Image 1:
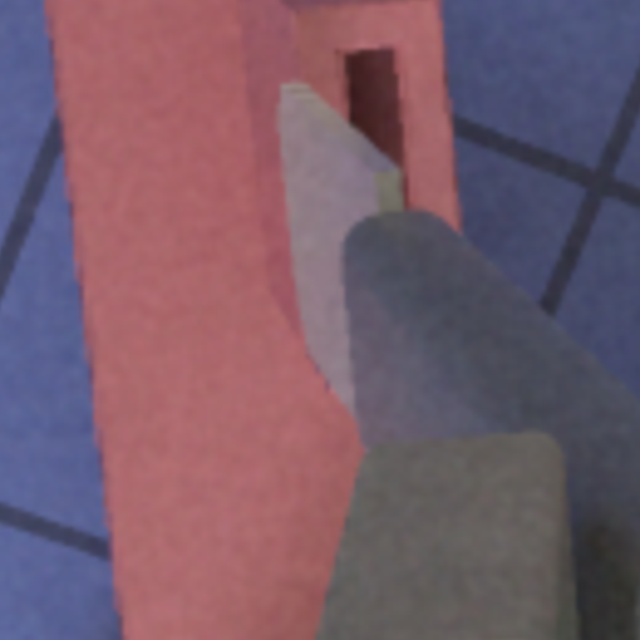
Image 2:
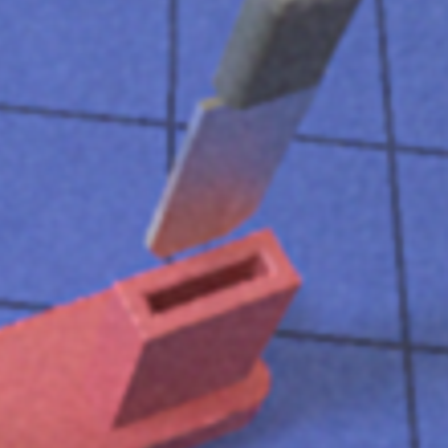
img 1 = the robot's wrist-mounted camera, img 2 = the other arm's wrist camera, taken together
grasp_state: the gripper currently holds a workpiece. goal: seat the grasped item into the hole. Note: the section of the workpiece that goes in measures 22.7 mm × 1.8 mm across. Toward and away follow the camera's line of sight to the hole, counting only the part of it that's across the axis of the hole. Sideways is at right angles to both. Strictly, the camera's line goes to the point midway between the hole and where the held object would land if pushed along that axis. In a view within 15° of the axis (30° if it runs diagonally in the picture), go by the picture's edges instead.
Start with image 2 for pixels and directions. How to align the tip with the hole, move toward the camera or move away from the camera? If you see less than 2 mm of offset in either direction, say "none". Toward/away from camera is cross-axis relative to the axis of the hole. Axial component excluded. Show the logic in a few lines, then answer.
Image 2: tip at [192, 246], hole at [208, 282]
Image 1: tip at [291, 201], hole at [384, 196]
Let g be the gap along the axis, d the offset away from image 2's camera, and s the offset to the right in image 2
s ≈ -5.6 mm
In image 2 it looks 5.0 mm out along the axis: 0.5 g + 0.86 d + 0.02 s = 5.0
In image 1 it looks -4.9 mm out along the axis: 0.23 g - 0.97 d - 0.12 s = -4.9
Solving: g = 0.2 mm, d = 5.8 mm
Final answer: Toward

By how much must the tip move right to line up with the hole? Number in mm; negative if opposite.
5.6

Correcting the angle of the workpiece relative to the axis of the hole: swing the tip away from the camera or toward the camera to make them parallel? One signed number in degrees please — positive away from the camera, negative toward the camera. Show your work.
If it were straight, the workpiece would be seen about 31° from end-on
It's seen about 31° from end-on
Its back end leans 31 - 31 = 0°
Final answer: 0

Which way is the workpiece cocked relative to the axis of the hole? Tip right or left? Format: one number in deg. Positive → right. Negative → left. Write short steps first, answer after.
Tip at [192, 246]
50 mm back along its center line: [256, 101]
If it were straight, that would be at [252, 97]
The difference has a component of 5.3 px right
At about 6.28 px/mm, that's 5.3 / 6.28 = 0.8 mm
Its back end leans asin(0.8 / 50) = 1° that way, so its tip points left
Final answer: -1
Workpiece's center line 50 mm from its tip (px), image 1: [391, 319]
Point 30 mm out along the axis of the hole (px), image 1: [443, 263]
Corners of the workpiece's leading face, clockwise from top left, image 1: [278, 119], [288, 117], [305, 282], [294, 284]
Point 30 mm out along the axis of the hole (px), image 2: [245, 202]
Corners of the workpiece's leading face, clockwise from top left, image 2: [157, 255], [223, 232], [226, 236], [159, 259]
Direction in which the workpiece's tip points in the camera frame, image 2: [-0.04, 0.49, 0.87]
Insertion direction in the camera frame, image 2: [-0.03, 0.51, 0.86]
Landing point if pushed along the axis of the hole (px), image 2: [191, 246]
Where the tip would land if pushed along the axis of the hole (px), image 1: [291, 201]

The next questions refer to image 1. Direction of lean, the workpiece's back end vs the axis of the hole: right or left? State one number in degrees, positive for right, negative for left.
1
